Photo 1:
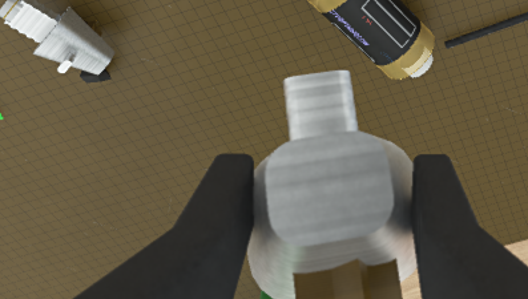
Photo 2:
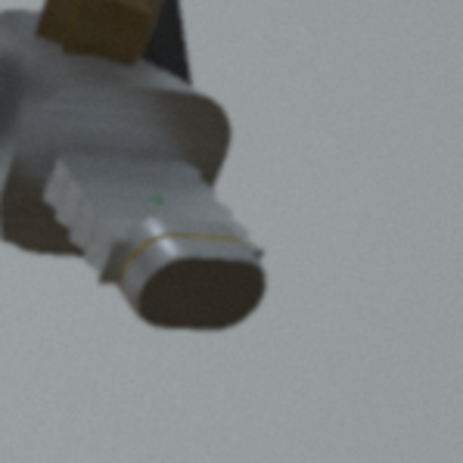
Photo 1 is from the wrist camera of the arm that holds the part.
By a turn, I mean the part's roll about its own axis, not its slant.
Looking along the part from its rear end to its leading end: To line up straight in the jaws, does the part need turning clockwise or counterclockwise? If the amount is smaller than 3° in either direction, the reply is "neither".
Clockwise

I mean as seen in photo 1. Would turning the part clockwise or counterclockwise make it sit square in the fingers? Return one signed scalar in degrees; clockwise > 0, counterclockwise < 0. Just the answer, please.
9

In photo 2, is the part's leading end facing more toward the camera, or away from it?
Toward

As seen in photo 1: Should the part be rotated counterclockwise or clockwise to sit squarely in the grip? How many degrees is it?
Clockwise, 9°
